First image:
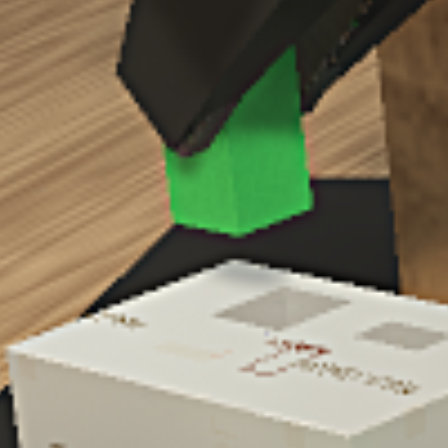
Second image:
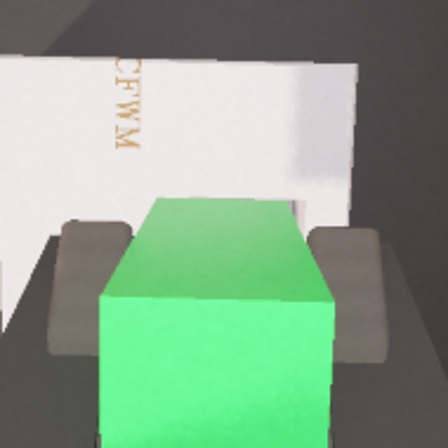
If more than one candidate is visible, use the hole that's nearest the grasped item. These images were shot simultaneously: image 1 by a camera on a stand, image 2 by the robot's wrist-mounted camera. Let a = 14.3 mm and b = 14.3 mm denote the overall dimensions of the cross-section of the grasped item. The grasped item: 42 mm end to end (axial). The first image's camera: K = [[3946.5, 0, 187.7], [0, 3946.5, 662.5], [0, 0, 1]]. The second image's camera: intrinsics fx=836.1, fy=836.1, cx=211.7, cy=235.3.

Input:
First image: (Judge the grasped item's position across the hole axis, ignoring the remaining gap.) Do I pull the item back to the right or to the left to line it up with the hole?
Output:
right
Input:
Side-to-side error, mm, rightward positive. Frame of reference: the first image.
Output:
-4.1 mm
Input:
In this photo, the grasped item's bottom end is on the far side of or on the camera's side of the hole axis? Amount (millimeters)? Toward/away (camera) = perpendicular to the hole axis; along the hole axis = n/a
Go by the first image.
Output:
Camera's side, 0.5 mm
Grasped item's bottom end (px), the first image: [242, 215]
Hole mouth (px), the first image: [281, 308]
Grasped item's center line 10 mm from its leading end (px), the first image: [234, 147]
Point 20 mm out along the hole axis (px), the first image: [266, 175]
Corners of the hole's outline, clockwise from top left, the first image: [210, 315], [284, 286], [353, 301], [279, 331]
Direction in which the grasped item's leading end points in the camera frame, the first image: [0.12, 0.91, 0.39]
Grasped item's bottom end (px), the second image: [219, 262]
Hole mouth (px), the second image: [246, 255]
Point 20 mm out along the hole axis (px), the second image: [251, 294]
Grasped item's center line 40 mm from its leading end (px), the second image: [215, 397]
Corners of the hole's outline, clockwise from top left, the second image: [190, 196], [306, 199], [301, 311], [188, 308]
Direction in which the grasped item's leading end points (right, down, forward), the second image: [0.02, -0.19, 0.98]
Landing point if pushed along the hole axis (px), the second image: [220, 236]
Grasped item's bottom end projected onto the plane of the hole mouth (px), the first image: [253, 313]
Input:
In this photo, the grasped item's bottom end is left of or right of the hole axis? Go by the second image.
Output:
Left
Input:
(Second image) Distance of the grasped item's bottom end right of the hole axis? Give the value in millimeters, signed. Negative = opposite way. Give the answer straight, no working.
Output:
-3.4
